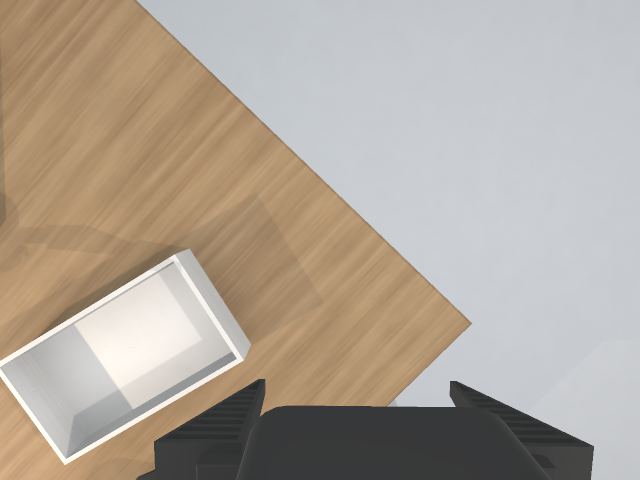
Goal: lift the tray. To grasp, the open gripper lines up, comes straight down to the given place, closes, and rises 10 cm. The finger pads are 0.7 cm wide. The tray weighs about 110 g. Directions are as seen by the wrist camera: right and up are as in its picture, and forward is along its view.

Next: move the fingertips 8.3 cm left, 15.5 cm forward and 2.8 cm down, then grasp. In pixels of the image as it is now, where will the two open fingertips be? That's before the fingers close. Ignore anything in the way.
[192, 349] and [289, 350]

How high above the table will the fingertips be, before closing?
1.7 cm

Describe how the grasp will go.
It's held firmly, and lifts cleanly.
